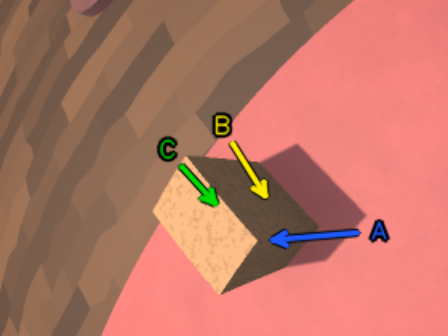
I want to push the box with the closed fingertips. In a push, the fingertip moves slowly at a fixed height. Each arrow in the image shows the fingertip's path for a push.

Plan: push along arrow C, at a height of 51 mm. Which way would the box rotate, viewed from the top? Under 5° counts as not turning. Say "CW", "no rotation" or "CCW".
no rotation
